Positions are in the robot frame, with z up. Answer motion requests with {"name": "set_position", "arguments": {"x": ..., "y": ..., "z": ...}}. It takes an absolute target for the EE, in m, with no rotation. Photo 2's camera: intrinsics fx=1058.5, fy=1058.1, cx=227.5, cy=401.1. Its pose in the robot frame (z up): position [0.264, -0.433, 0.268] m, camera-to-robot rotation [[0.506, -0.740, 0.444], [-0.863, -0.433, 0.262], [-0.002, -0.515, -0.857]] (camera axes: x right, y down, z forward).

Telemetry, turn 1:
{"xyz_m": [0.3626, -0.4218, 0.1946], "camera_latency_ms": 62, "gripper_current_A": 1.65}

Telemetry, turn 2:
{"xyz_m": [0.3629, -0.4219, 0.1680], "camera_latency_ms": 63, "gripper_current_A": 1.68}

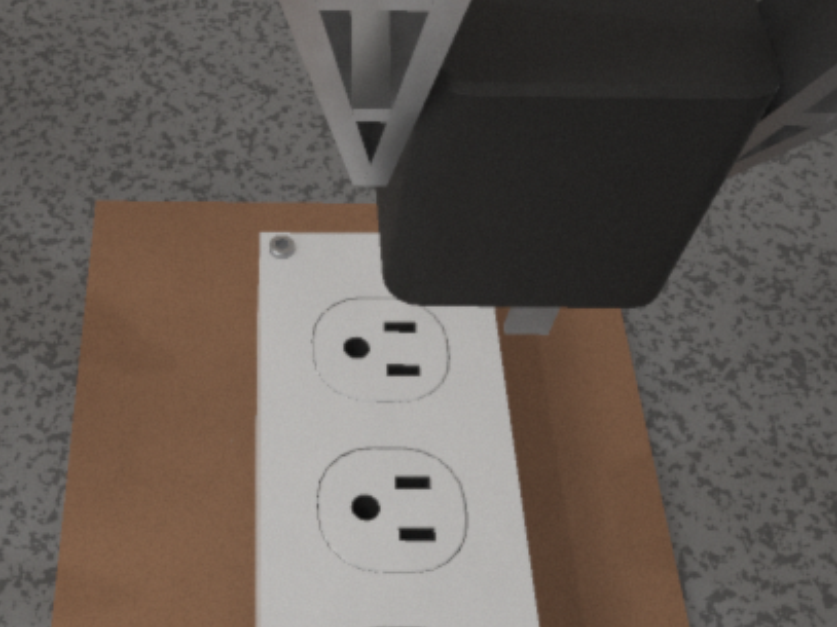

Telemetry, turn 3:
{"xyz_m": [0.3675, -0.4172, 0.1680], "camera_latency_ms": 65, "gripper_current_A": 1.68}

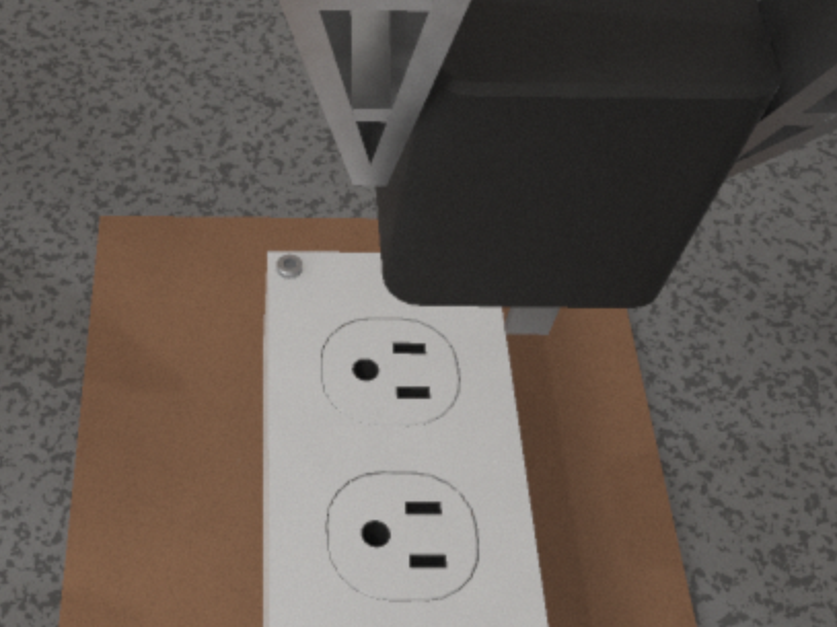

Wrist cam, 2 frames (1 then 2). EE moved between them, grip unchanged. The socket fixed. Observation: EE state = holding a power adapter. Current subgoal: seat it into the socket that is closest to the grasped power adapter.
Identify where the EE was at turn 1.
[0.3626, -0.4218, 0.1946]

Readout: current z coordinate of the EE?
0.1680

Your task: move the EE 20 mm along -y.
{"name": "set_position", "arguments": {"x": 0.3675, "y": -0.4372, "z": 0.1680}}
